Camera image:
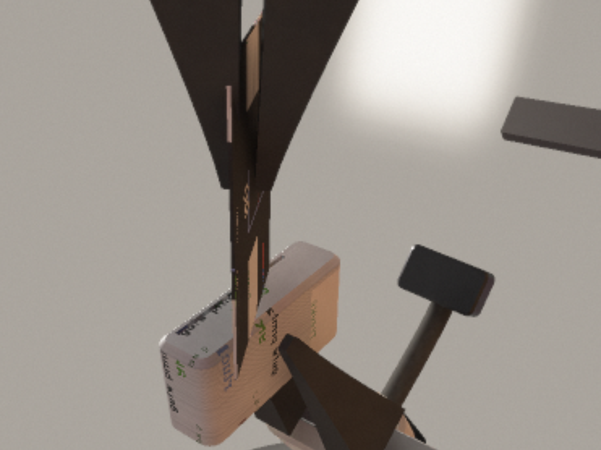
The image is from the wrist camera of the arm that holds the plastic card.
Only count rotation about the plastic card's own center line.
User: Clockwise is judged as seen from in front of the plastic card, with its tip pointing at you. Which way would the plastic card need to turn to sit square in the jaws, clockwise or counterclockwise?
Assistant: Clockwise
